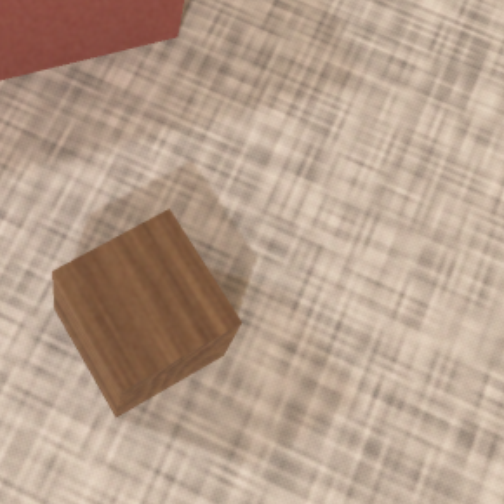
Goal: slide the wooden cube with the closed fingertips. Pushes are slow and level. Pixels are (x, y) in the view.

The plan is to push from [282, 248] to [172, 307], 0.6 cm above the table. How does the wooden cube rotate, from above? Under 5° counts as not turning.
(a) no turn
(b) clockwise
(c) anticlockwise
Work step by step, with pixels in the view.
In the view, it goes mostly left.
The center of mass is at [142, 315]. Projected to the push's height, it's at [139, 325].
The push's line passes through the center of mass.
Pushing left, through the center of mass, slides it with almost no turn.
Answer: a
